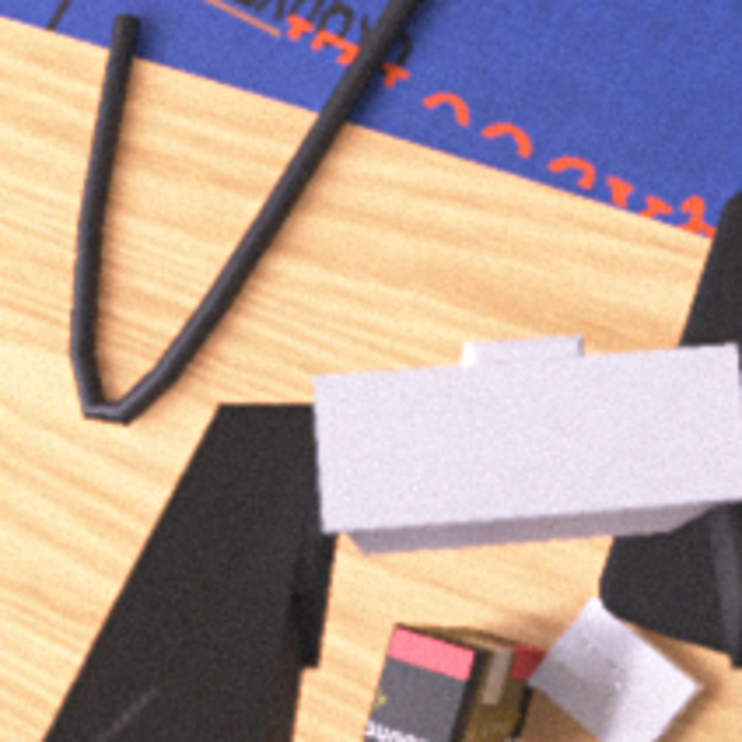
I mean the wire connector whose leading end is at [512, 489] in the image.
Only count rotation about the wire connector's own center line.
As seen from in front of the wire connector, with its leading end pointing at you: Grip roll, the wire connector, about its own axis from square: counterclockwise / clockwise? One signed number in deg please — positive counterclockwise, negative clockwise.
-5
